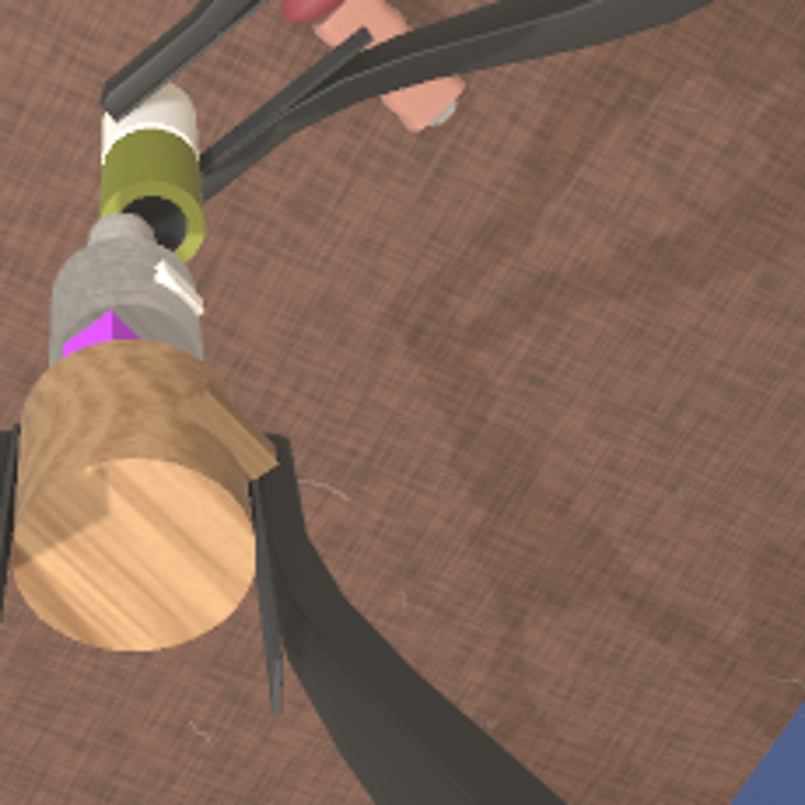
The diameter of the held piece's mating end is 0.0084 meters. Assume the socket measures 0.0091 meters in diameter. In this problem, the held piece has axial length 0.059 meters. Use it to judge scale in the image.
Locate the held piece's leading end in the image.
(121, 240)
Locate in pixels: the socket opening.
(151, 227)
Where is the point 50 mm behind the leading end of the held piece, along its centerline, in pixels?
(131, 496)
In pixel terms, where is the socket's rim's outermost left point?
(117, 227)
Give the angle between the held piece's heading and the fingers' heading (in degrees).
5.6 deg
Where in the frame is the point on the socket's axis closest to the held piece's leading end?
(152, 254)
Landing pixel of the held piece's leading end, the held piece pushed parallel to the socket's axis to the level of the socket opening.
(122, 214)
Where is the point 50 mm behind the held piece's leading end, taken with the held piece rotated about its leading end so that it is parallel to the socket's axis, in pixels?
(117, 505)
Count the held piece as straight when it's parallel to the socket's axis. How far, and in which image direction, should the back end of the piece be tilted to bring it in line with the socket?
1.6° to the left
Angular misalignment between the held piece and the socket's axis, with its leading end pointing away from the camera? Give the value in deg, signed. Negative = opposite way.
1.3
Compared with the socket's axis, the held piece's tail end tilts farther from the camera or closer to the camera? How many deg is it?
Closer, 1.3 deg
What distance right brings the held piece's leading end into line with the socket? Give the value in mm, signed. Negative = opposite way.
4
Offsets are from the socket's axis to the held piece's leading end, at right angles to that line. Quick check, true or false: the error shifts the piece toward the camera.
True
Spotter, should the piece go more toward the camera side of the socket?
No
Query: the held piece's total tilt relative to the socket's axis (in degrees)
2.1 deg
